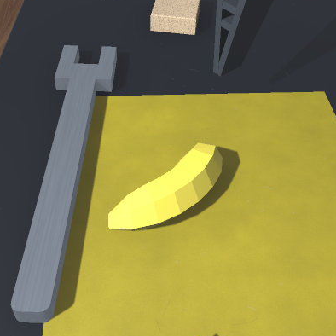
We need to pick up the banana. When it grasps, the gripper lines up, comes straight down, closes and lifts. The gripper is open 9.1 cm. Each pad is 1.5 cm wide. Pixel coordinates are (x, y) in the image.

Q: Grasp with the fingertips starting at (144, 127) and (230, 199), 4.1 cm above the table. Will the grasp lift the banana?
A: No.
